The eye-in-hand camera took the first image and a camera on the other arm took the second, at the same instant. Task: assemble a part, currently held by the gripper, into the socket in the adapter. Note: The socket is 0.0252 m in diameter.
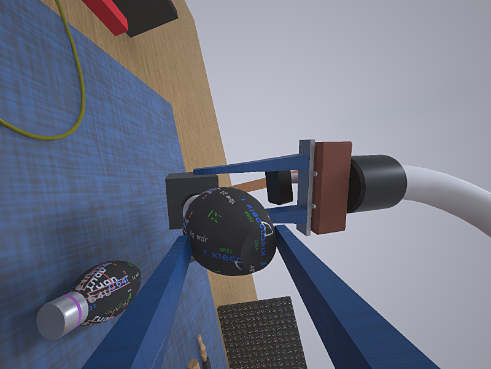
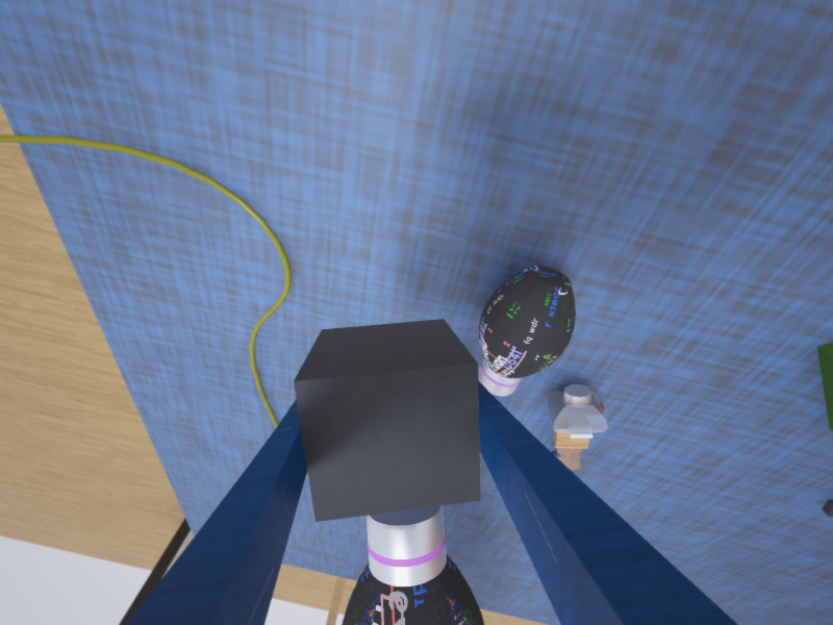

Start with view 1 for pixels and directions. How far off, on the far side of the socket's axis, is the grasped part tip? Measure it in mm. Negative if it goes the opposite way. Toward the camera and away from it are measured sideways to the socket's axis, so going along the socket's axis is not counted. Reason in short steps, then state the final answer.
View 1: tip at (198, 210), socket at (196, 207)
View 2: tip at (404, 506), socket at (409, 459)
Let g be the gap along the axis, d the offset away from view 1's camera, and s the offset to the right in view 1
s ≈ 1.5 mm
In view 1 it looks 2.0 mm out along the axis: 0.28 g + 0.96 d - 0.01 s = 2.0
In view 2 it looks 13.6 mm out along the axis: 0.8 g + 0.01 d + 0.6 s = 13.6
Solving: g = 15.9 mm, d = -2.5 mm
=> -2.5
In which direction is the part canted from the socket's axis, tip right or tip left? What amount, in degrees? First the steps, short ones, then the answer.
Tip at (198, 210)
50 mm back along its center line: (229, 230)
If it were straight, that would be at (202, 237)
The difference has a component of 28.5 px right
At about 1.83 px/mm, that's 28.5 / 1.83 = 15.6 mm
Its back end leans asin(15.6 / 50) = 18° that way, so its tip points left
=> Left, 18 deg
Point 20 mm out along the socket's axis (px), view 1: (196, 215)
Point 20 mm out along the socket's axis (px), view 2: (413, 512)
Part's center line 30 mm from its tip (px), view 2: (410, 604)
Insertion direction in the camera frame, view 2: [-0.06, -0.97, -0.24]
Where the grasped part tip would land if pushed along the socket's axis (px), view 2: (400, 463)
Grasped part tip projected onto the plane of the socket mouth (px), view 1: (197, 204)
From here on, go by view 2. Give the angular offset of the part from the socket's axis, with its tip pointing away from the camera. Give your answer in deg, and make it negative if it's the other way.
+18
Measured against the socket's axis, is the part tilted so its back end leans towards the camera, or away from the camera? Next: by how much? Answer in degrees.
Towards, 18 deg
